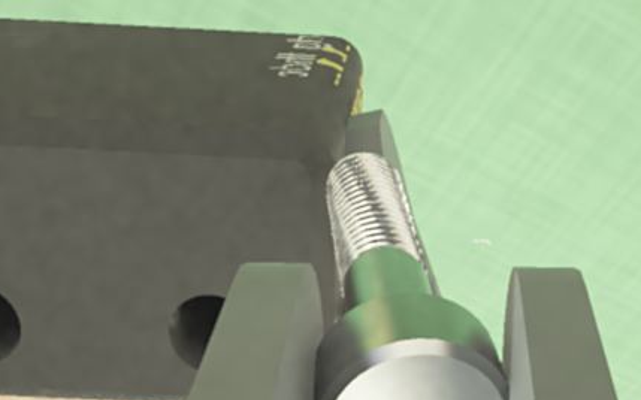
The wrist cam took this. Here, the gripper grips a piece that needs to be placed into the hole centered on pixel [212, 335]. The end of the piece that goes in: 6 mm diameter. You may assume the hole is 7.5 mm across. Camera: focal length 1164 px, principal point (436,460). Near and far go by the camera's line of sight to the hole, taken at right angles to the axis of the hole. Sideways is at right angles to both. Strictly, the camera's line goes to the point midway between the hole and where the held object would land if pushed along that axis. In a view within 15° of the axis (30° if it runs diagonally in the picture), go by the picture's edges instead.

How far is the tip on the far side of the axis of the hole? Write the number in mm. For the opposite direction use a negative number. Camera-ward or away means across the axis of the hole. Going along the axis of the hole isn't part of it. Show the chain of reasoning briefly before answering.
Tip at (363,186), hole at (212,335)
Gap along the axis ≈ 2.1 mm
Pushed straight in, it lands at (364,178)
Its miss has a component of 196.7 px closer to the camera
Scale that way ≈ 11.21 px/mm
Offset = 196.7 / 11.21 = 17.5 mm
=> -17.5
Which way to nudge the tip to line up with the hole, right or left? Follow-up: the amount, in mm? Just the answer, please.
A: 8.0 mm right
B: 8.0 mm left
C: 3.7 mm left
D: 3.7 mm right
B
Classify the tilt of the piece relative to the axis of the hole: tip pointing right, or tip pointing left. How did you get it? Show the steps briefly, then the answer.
Tip at (363,186)
20 mm back along its center line: (391,312)
If it were straight, that would be at (345,279)
The difference has a component of 54.2 px right
At about 15.46 px/mm, that's 54.2 / 15.46 = 3.5 mm
Its tail end leans asin(3.5 / 20) = 10° that way, so its tip points left
=> left
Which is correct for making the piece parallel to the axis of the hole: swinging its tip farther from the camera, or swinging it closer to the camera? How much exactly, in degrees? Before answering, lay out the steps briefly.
Tip at (363,186)
20 mm back along its center line: (391,312)
If it were straight, that would be at (345,279)
The difference has a component of 18.7 px farther from the camera
At about 14.4 px/mm, that's 18.7 / 14.4 = 1.3 mm
Its tail end leans asin(1.3 / 20) = 4° that way, so its tip points closer to the camera
=> 4 degrees farther
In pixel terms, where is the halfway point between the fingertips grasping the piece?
(413,368)
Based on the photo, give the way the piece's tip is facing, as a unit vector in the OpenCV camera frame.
[-0.14, -0.60, 0.79]
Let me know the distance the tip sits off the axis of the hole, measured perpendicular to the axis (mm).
19.3
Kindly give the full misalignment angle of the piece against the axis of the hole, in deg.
11
